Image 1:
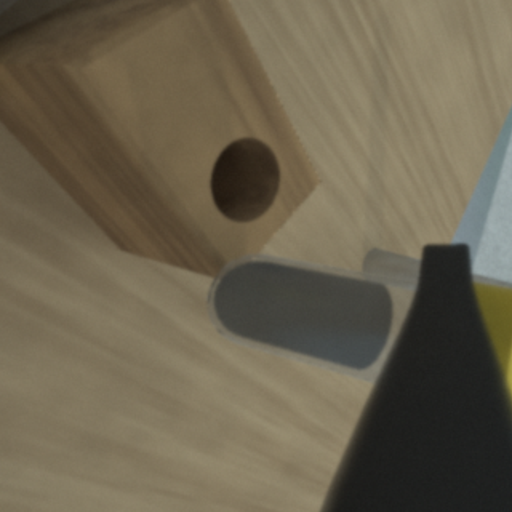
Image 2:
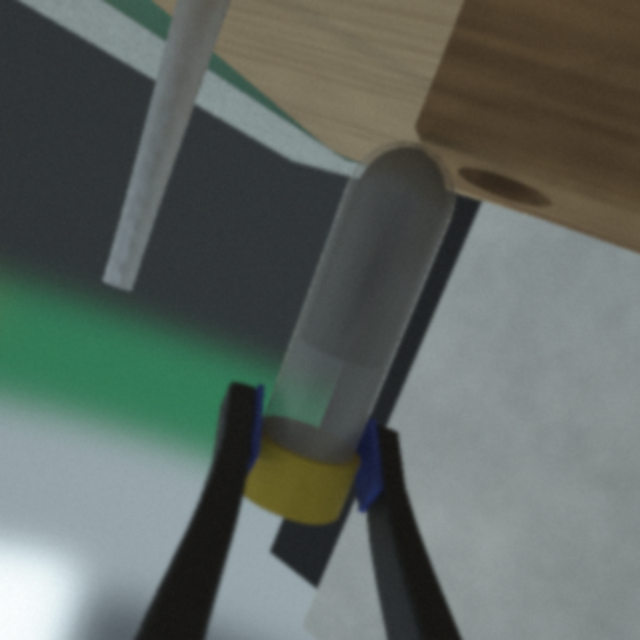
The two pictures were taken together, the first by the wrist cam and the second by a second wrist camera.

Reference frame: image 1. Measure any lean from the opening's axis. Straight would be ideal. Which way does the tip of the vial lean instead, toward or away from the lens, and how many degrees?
Toward the lens, 2°
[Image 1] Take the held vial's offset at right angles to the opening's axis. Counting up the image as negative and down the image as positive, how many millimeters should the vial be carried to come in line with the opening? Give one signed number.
-28.0 mm
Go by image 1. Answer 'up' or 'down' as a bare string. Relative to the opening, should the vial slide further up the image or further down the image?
up
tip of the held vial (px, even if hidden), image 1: (224, 291)
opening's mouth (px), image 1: (247, 180)
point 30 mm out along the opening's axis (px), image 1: (340, 195)
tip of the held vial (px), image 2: (420, 146)
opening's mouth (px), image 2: (503, 187)
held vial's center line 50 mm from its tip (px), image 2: (328, 384)
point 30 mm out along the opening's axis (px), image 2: (448, 316)
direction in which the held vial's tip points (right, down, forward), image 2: [0.34, -0.89, -0.28]
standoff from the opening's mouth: 2.4 mm
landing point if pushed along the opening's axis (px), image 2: (425, 133)
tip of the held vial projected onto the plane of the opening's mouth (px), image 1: (217, 289)
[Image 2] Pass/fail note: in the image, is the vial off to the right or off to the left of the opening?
Off to the left
